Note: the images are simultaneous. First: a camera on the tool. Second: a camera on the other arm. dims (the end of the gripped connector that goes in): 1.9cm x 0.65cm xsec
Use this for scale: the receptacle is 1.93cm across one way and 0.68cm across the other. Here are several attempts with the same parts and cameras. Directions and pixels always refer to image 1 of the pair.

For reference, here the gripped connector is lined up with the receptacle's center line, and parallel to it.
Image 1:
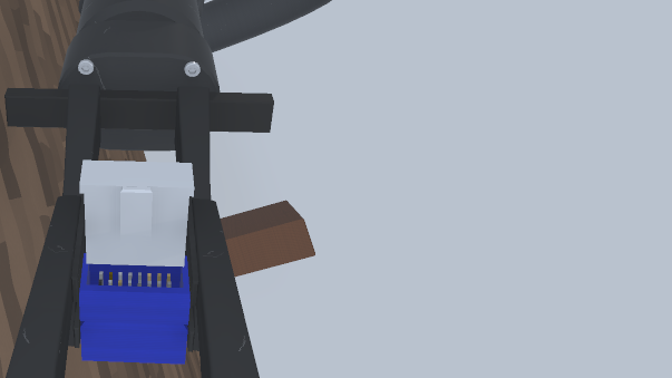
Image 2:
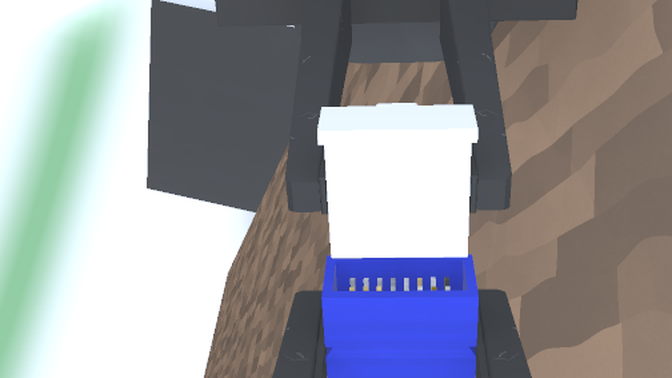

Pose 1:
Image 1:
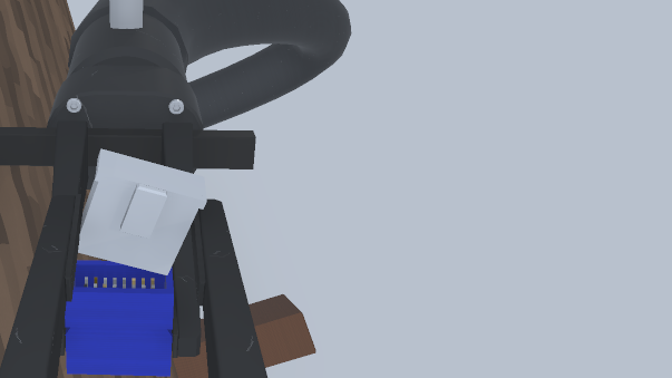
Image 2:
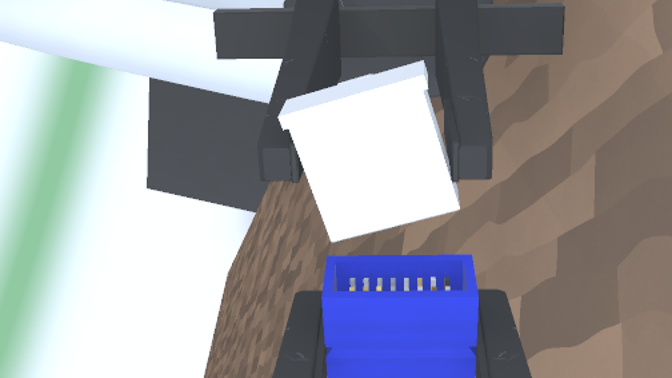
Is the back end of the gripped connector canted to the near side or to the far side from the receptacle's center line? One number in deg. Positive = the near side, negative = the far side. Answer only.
7
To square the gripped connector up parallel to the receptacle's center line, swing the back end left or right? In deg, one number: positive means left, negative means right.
16
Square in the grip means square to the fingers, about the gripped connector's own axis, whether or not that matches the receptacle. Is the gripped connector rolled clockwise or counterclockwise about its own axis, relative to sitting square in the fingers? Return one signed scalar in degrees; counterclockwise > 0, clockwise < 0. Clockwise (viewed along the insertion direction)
-1
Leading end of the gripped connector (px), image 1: (121, 252)
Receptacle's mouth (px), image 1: (119, 276)
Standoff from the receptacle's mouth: 8 mm

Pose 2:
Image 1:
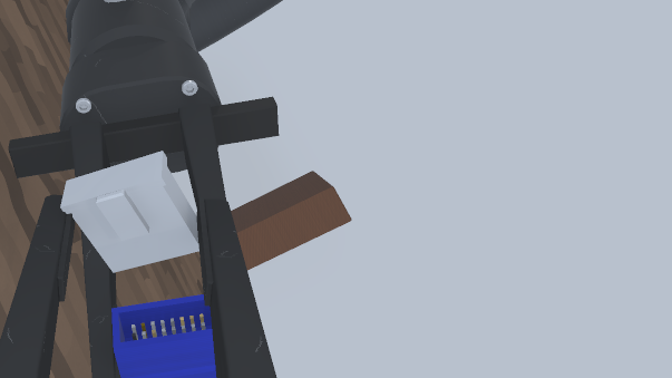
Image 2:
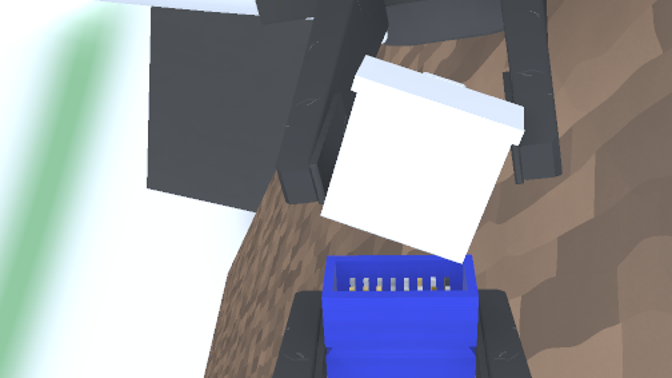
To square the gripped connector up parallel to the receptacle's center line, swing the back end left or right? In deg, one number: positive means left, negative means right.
-17
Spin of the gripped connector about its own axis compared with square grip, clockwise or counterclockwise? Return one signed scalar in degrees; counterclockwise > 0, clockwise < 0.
-3
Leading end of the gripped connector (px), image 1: (157, 249)
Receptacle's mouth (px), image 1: (166, 320)
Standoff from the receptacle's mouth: 13 mm
